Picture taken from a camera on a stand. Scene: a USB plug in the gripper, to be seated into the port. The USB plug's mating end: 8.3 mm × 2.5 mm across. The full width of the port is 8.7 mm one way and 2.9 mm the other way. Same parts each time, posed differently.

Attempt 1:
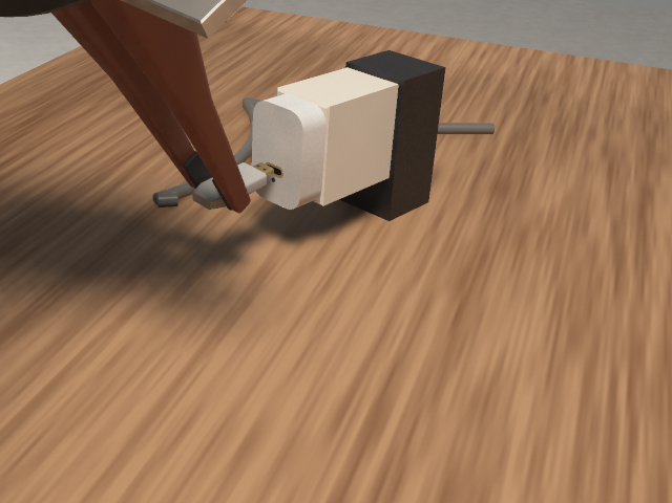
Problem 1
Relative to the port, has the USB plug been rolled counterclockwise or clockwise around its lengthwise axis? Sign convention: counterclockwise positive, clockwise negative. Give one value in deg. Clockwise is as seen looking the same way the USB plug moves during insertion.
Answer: -4
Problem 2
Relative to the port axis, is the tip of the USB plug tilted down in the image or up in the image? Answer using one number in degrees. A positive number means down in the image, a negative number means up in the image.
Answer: -5
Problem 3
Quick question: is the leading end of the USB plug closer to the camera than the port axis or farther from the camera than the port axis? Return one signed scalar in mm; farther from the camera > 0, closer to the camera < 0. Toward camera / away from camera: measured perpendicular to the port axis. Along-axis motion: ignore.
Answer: 1.1
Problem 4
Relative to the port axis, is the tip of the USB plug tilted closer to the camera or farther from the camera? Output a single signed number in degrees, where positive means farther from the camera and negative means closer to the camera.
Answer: -3
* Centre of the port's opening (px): (274, 170)
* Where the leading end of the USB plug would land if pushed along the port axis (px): (270, 166)
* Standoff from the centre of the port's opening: 1.9 mm

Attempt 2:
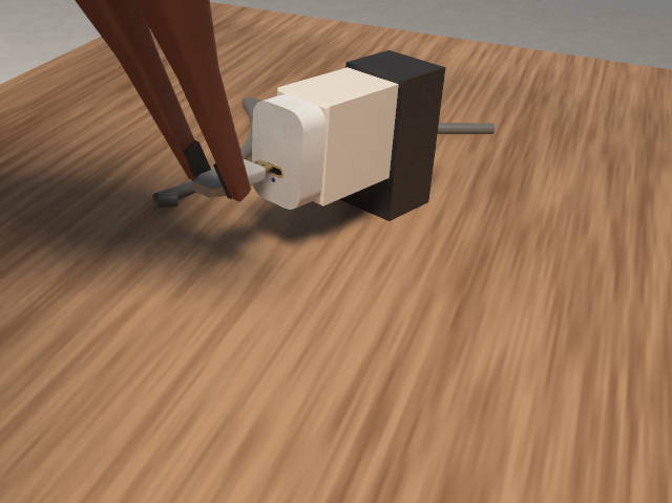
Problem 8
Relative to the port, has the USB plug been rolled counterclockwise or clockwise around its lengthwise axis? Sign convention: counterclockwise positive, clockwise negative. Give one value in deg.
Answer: 0
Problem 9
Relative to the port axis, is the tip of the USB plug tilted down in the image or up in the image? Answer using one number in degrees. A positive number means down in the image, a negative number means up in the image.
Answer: -1
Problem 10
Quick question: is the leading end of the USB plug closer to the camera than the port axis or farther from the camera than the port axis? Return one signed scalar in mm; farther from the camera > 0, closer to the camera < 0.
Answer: 3.0
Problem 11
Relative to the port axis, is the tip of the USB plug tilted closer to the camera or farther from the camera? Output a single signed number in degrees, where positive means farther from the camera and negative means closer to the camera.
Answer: 2
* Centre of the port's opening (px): (274, 170)
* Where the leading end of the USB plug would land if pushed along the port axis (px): (266, 163)
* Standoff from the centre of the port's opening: 0.8 mm
